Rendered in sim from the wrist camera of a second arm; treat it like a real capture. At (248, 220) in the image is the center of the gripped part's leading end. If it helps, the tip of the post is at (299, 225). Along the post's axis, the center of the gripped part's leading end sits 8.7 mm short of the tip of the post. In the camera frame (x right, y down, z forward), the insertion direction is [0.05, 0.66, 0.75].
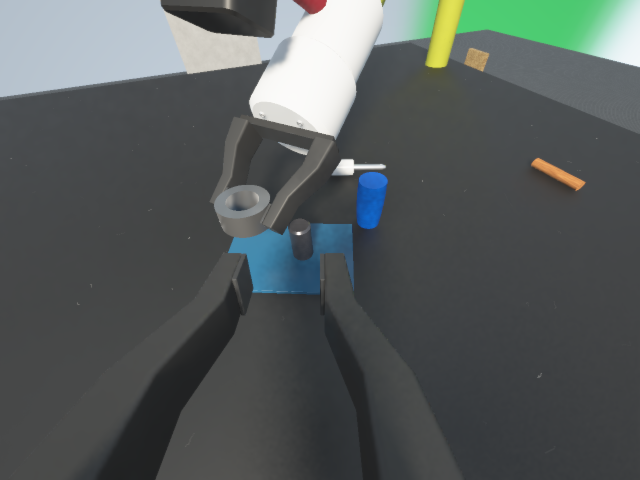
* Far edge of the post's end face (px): (296, 218)
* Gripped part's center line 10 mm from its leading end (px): (245, 209)
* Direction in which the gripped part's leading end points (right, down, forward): [0.01, 0.69, 0.72]
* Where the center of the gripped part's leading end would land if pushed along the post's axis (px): (250, 227)
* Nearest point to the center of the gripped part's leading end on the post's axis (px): (297, 217)

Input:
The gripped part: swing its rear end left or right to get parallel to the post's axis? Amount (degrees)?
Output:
3° left

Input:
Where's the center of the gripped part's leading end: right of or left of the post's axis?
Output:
Left

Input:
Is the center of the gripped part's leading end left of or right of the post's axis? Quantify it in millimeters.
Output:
37.3 mm left
